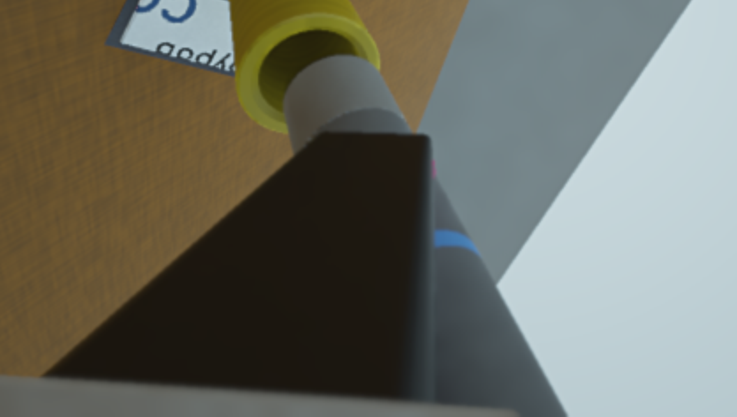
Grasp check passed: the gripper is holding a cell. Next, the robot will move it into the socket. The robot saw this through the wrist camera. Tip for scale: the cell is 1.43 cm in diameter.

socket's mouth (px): [313, 77]
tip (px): [335, 97]
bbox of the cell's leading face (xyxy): [282, 54, 382, 138]
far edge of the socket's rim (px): [326, 114]
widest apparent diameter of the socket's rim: 107 px
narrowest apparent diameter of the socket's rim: 84 px
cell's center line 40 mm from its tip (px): [437, 365]
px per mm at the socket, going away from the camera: 5.6
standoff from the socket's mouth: 5.1 mm
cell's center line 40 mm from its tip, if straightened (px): [436, 361]
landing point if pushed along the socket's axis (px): [328, 79]
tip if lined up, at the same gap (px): [319, 95]
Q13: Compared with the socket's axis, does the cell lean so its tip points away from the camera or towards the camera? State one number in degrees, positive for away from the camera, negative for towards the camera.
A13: -0.8
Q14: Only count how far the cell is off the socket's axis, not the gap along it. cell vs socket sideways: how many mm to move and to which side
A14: 2.0 mm, left
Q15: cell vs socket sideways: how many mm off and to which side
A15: 2.0 mm, right
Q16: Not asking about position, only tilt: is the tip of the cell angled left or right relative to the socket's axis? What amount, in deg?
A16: 0.0°
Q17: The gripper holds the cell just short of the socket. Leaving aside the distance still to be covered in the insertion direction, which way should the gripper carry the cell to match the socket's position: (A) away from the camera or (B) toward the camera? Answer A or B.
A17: B
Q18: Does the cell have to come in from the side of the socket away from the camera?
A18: Yes
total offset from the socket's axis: 2.4 mm
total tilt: 0.8°
